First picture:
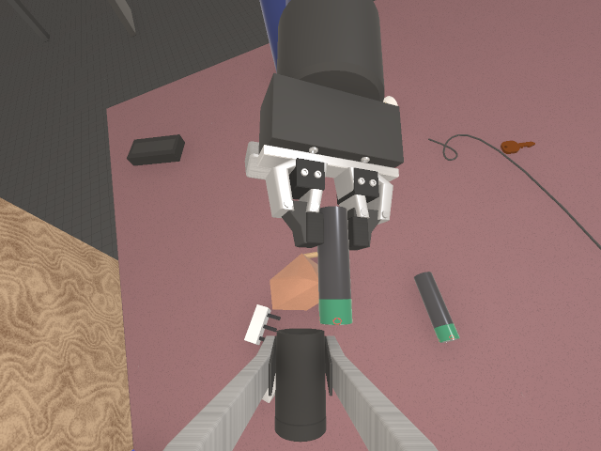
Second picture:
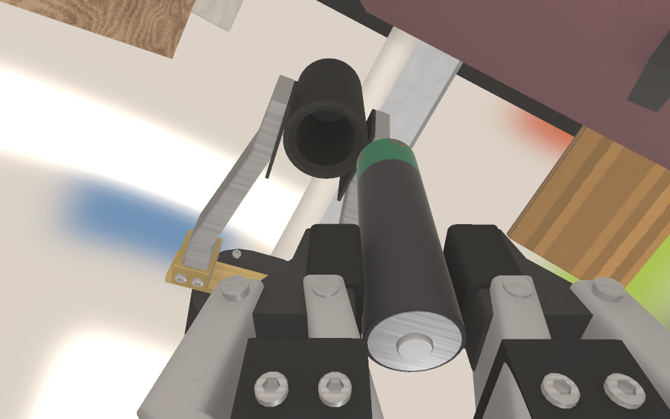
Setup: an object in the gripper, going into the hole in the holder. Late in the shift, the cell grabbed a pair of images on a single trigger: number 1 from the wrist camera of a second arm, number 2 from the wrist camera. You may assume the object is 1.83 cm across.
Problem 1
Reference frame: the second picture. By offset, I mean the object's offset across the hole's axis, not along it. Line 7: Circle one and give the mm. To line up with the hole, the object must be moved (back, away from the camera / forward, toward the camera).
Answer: Forward, toward the camera, 7.4 mm

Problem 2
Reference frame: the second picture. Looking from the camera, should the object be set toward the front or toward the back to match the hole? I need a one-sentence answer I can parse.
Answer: It should be set toward the front.
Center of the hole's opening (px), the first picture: [300, 331]
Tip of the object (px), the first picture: [335, 323]
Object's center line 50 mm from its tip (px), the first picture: [332, 234]
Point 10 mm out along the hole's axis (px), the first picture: [300, 312]
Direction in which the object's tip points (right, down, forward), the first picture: [0.01, 0.98, -0.21]
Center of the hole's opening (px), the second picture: [325, 141]
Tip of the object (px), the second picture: [386, 165]
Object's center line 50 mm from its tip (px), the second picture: [404, 282]
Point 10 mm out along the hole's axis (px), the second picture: [324, 156]
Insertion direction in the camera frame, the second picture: [0.01, -0.57, 0.82]
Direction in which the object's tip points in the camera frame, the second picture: [0.03, -0.57, 0.82]
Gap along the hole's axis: 4.1 mm
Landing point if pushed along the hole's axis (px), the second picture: [384, 158]
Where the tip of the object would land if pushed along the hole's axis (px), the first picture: [336, 330]

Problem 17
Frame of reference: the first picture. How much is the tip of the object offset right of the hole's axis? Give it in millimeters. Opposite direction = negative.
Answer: 19.5

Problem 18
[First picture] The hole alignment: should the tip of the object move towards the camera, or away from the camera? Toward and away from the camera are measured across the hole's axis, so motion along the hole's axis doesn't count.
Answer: Towards

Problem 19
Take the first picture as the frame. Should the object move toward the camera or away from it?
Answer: toward
